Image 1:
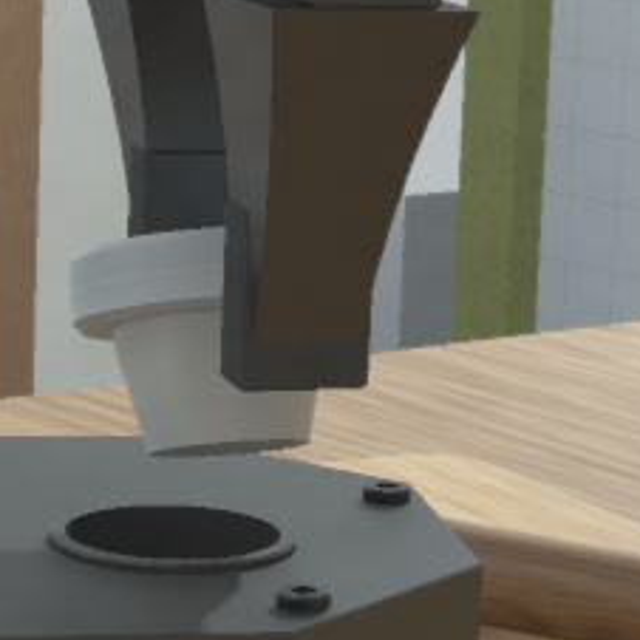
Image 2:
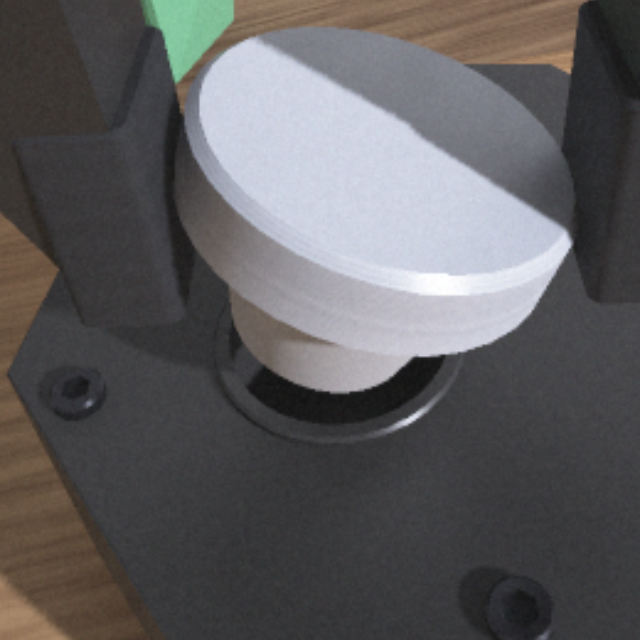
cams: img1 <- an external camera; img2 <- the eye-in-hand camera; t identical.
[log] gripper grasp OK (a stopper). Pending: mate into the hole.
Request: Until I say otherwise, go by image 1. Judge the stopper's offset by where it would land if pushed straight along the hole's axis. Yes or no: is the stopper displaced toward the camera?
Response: No

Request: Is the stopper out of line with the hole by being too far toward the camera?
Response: No

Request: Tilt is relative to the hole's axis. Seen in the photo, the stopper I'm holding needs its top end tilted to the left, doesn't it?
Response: No

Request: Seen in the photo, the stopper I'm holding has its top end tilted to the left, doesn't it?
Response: Yes

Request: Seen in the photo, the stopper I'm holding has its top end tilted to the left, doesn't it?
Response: Yes

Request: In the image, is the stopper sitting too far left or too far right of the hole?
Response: Right

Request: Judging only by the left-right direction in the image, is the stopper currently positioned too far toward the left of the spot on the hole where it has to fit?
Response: No

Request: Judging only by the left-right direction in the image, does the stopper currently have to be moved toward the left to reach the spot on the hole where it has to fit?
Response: Yes

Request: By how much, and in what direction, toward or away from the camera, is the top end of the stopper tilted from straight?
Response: 18° away from the camera
